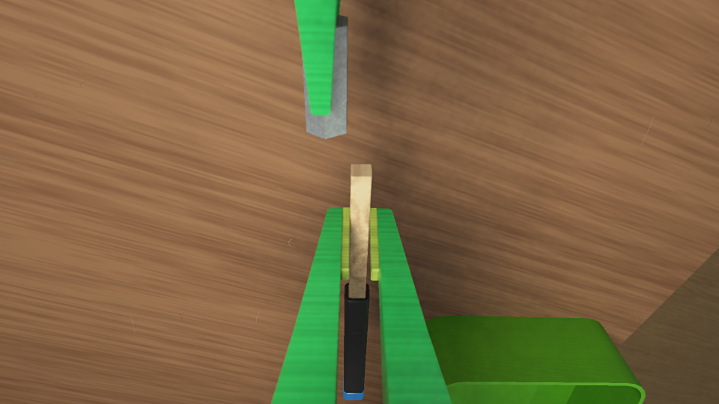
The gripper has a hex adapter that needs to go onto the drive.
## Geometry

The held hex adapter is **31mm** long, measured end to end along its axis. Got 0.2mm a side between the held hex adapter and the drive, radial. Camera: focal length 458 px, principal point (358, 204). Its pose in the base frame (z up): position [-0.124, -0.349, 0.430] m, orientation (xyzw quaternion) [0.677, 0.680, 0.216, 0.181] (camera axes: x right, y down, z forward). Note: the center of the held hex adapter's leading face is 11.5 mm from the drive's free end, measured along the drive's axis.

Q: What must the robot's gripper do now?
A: Shift the hex adapter 10 mm right and 5 mm closer to the camera. Then guide it straight on.

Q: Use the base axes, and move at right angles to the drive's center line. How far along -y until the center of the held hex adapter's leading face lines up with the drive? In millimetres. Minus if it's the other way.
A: -10

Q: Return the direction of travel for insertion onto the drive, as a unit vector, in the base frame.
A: [0.99, 0.00, -0.14]

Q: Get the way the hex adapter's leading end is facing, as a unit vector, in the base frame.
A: [0.99, 0.00, -0.14]

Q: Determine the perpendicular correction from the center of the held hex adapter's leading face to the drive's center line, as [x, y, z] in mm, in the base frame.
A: [0.8, 10.1, 5.6]

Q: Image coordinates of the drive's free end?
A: (361, 170)

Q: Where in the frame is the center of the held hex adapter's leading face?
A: (327, 127)

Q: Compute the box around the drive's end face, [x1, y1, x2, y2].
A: [350, 164, 371, 176]

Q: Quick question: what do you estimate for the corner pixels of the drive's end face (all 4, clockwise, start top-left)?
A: (350, 164), (371, 164), (371, 176), (350, 176)

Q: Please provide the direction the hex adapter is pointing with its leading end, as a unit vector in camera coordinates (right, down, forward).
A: [-0.02, 0.76, 0.65]

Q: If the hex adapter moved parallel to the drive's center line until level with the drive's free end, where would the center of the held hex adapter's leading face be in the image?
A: (327, 159)

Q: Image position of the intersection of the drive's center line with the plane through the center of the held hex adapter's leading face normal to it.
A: (362, 137)
